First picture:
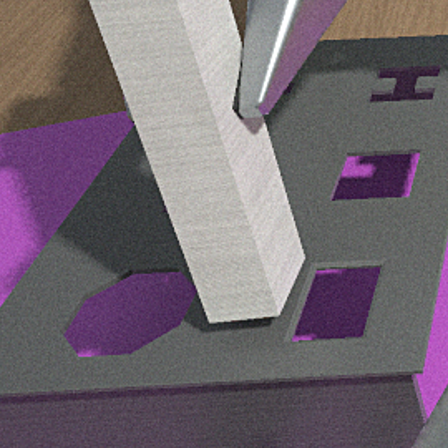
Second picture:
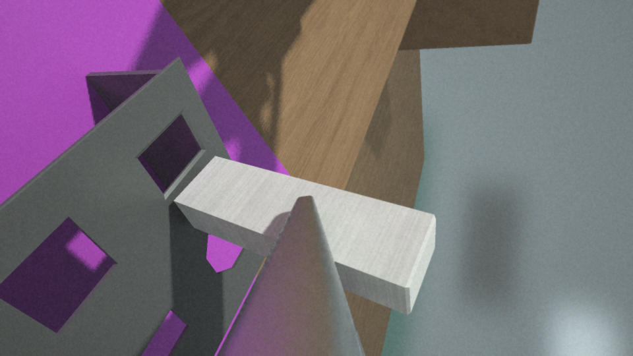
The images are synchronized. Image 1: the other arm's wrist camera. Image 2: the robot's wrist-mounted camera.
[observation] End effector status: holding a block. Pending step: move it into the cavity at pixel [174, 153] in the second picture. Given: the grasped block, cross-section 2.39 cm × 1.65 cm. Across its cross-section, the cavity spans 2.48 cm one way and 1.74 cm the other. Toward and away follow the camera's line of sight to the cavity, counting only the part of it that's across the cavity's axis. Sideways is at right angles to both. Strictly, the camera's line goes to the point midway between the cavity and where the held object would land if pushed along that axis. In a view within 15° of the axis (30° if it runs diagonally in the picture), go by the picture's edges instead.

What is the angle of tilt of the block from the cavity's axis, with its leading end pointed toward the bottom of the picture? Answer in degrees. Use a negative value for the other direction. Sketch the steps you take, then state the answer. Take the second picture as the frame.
Leading end at [203, 191]
50 mm back along its center line: [312, 227]
If it were straight, that would be at [320, 206]
The difference has a component of 21.1 px toward the bottom of the picture
At about 3.03 px/mm, that's 21.1 / 3.03 = 7.0 mm
Its tail end leans asin(7.0 / 50) = 8° that way, so its leading end points toward the top of the picture
Answer: -8
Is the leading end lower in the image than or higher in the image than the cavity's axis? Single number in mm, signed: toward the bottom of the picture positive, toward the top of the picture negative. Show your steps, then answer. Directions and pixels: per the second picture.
Leading end at [203, 191], cavity at [174, 153]
Gap along the axis ≈ 3.5 mm
Pushed straight in, it lands at [196, 190]
Its miss has a component of 33.9 px toward the bottom of the picture
Scale that way ≈ 2.64 px/mm
Offset = 33.9 / 2.64 = 12.8 mm
Answer: +12.8
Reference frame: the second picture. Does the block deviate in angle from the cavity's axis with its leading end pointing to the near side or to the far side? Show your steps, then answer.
Leading end at [203, 191]
50 mm back along its center line: [312, 227]
If it were straight, that would be at [320, 206]
The difference has a component of 4.4 px to the near side
At about 1.19 px/mm, that's 4.4 / 1.19 = 3.7 mm
Its tail end leans asin(3.7 / 50) = 4° that way, so its leading end points to the far side
Answer: far side
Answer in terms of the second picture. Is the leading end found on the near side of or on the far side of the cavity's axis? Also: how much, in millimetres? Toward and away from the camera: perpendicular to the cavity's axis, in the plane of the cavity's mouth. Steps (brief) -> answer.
The second picture: leading end at [203, 191], cavity at [174, 153]
The first picture: leading end at [260, 291], cavity at [337, 298]
Let g be the gap along the axis, d the offset away from the second picture's camera, and s the offset downward in the second picture
s ≈ 12.8 mm
In the second picture it looks 11.4 mm out along the axis: 0.71 g + 0.71 d - 0.05 s = 11.4
In the first picture it looks -16.6 mm across the axis (right is positive): -0.96 d - 0.29 s = -16.6
Solving: g = 3.5 mm, d = 13.4 mm
Answer: far side, 13.4 mm
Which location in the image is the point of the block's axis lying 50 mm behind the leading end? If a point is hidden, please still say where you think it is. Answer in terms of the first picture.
[201, 113]
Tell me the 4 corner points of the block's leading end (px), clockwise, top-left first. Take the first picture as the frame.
[245, 268], [301, 262], [277, 316], [215, 323]
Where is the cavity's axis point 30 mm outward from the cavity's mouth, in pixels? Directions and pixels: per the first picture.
[308, 209]
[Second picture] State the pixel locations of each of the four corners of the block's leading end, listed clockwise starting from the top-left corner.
[213, 158], [227, 183], [192, 224], [174, 199]
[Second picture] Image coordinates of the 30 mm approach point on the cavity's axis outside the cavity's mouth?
[243, 159]
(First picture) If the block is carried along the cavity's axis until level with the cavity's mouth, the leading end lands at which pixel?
[264, 301]
